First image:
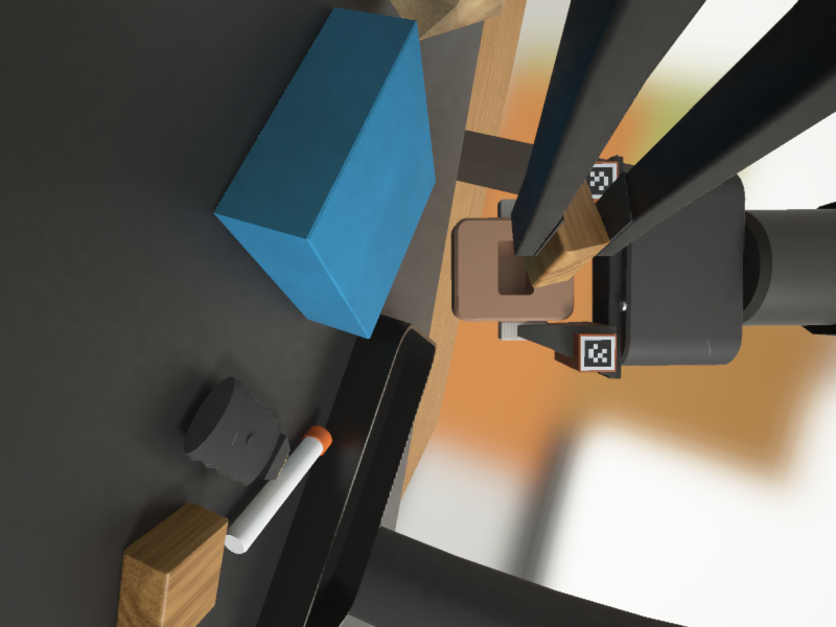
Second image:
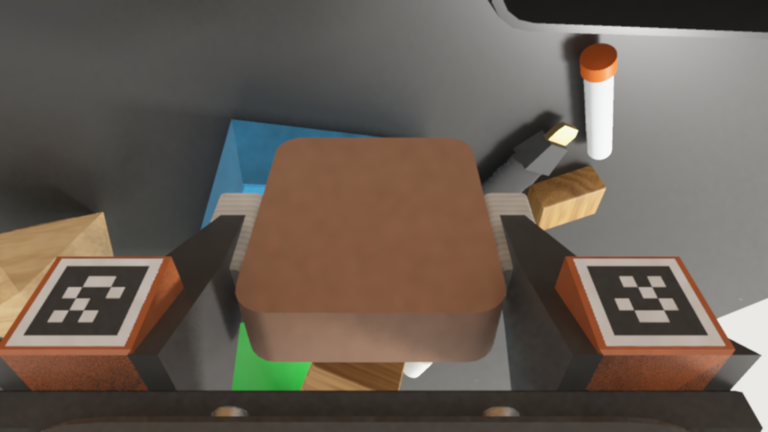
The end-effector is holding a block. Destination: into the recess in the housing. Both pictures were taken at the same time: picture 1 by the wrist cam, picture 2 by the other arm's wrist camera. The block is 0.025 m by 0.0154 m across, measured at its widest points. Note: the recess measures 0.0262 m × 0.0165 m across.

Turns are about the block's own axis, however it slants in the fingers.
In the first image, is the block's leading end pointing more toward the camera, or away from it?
Away
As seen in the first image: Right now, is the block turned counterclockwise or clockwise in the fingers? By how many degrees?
Counterclockwise, 13°
